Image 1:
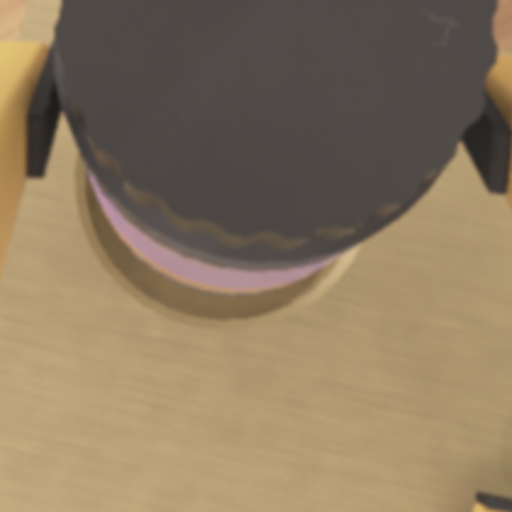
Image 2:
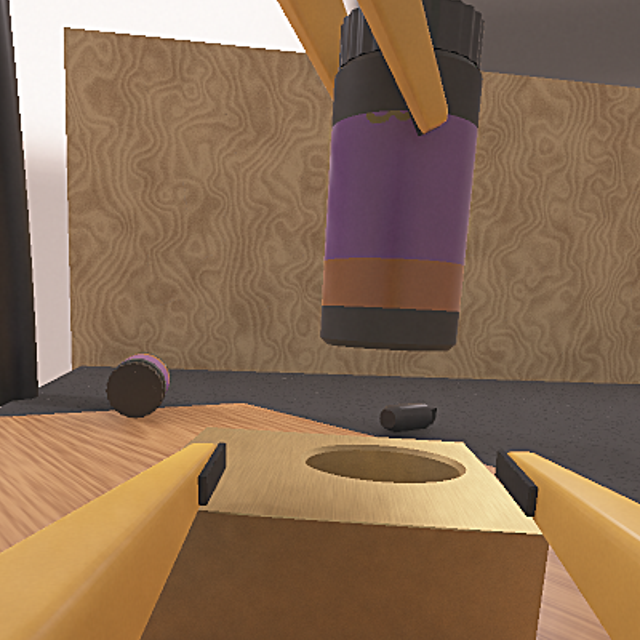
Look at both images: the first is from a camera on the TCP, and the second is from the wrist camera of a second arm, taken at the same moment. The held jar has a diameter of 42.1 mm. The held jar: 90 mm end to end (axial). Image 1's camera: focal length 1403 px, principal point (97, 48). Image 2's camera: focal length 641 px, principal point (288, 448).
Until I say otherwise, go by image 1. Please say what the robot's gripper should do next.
It's lined up and straight, so slide it straight in.

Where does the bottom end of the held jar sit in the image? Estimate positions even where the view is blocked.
(231, 156)

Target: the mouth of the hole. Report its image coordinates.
(223, 177)

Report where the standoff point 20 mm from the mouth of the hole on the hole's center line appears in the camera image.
(228, 162)

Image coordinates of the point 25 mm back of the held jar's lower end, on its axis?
(239, 130)

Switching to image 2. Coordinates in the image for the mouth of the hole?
(382, 461)

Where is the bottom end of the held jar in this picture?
(386, 346)

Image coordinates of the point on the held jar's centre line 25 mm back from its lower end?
(393, 264)

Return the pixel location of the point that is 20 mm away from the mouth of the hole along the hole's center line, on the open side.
(386, 400)

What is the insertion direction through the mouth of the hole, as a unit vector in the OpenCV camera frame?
[-0.05, 0.98, 0.21]

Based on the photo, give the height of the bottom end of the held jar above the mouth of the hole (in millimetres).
37.0

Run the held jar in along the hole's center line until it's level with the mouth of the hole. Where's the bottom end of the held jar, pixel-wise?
(377, 461)

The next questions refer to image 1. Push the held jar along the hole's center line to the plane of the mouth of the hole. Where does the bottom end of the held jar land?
(222, 185)
